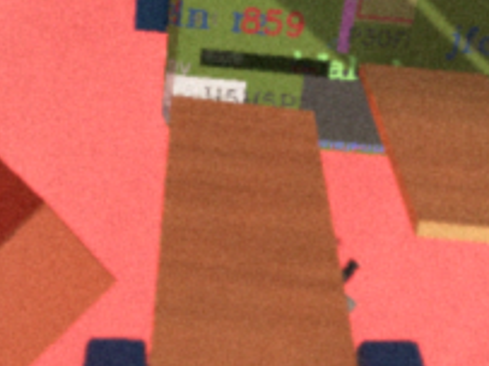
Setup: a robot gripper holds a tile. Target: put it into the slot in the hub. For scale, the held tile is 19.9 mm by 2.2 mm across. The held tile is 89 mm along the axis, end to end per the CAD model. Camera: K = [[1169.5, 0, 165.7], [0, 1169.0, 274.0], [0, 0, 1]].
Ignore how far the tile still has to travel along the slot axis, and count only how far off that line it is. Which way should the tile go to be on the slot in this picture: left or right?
right

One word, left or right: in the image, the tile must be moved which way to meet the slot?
right

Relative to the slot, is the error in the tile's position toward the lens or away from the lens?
Toward the lens

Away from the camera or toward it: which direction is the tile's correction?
Away from the camera.

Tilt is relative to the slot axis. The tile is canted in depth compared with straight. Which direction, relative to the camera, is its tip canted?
Toward the camera

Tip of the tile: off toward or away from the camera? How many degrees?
Toward, 2°
